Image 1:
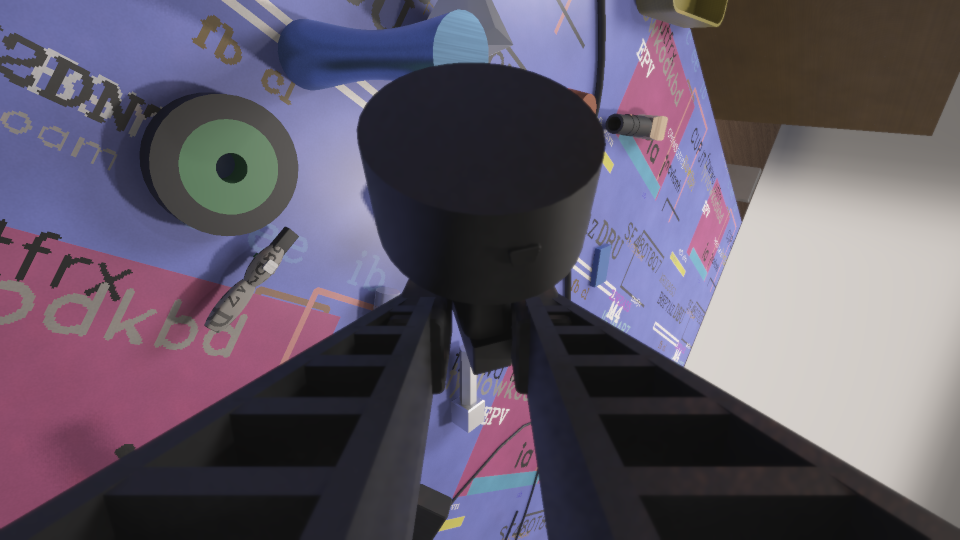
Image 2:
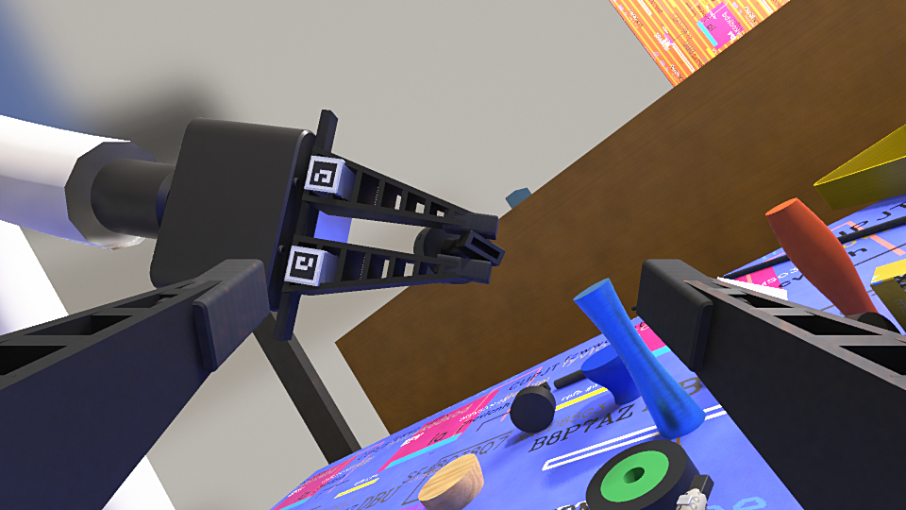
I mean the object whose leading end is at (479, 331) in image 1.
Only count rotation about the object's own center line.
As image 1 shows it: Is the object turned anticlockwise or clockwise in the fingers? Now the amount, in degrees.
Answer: 17° anticlockwise
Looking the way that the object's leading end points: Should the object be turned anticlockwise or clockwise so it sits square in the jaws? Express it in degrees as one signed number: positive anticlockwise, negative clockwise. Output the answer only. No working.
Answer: -17
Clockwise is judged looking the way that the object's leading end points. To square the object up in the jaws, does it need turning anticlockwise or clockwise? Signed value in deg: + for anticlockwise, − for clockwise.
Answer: -17
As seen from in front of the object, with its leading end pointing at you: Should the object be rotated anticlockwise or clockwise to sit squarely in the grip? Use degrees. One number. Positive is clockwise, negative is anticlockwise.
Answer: -17
